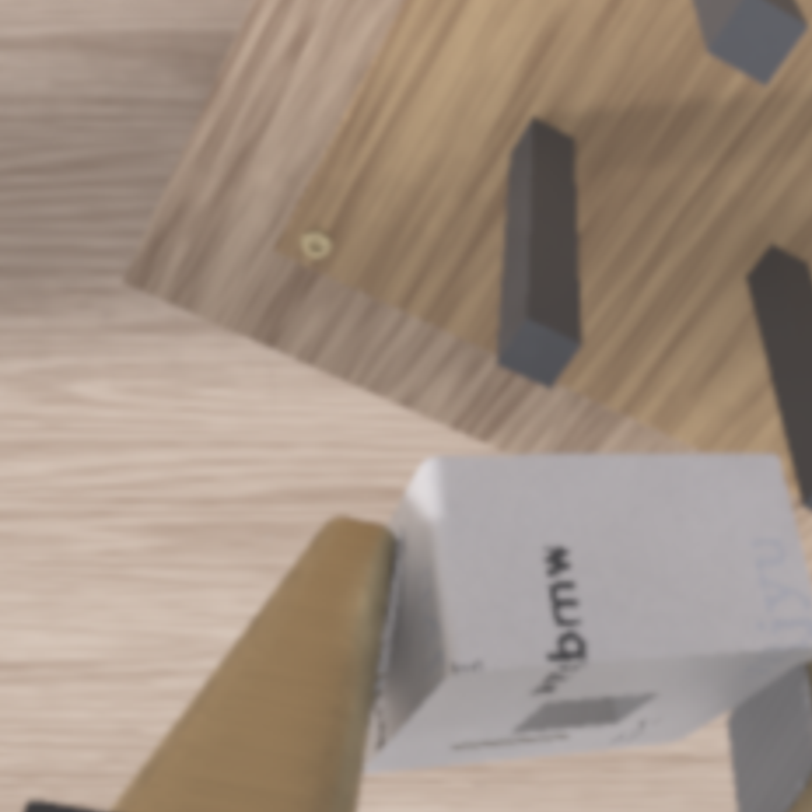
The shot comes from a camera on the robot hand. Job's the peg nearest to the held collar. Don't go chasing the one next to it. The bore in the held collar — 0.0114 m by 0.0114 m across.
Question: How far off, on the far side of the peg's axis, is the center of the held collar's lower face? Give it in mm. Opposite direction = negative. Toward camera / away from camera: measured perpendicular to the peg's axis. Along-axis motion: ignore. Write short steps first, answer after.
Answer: Leading end at [552, 526], peg at [539, 354]
Gap along the axis ≈ 27.9 mm
Pushed straight on, it lands at [552, 368]
Its miss has a component of 13.4 px further from the camera
Scale that way ≈ 6.87 px/mm
Offset = 13.4 / 6.87 = 2.0 mm
So: 2.0
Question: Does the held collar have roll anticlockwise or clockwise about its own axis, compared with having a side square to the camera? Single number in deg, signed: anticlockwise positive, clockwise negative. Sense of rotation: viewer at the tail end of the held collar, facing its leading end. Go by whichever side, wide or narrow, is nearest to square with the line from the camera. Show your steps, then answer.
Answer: Across its leading end, its midline runs from [381, 531] to [707, 522]
Square to the camera, that would run from [380, 555] to [723, 497]
So it's rolled about 22° clockwise
So: -22
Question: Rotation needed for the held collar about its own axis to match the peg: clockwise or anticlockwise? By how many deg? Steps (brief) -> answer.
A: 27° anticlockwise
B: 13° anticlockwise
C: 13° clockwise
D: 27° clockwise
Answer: Across its leading end, its midline runs from [381, 531] to [707, 522]
Matched to the peg, that would run from [395, 514] to [688, 536]
So it's rolled about 13° anticlockwise
So: C
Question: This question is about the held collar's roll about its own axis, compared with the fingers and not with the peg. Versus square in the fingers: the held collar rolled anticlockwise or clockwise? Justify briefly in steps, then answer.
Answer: Across its leading end, its midline runs from [381, 531] to [707, 522]
Square in the fingers, that would run from [379, 535] to [711, 518]
So it's rolled about 4° clockwise
So: Clockwise
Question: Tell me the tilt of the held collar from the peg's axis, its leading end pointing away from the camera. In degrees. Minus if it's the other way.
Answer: -27
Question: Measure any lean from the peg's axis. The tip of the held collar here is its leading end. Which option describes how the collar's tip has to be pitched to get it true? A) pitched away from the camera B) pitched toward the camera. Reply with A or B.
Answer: A
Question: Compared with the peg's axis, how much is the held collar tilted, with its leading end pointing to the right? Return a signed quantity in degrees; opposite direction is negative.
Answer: -9
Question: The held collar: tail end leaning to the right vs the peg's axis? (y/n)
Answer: Yes
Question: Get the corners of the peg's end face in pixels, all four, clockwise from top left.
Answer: [526, 318], [582, 345], [550, 389], [495, 364]
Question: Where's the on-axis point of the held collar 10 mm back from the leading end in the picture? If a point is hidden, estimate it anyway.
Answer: [568, 622]
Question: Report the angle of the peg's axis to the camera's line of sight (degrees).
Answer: 35
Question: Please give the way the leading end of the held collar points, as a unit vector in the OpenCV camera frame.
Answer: [-0.16, -0.86, 0.48]
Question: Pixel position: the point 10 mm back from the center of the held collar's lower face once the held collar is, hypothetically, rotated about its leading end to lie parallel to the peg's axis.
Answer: [553, 598]
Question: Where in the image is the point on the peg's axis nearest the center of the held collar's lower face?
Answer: [536, 511]
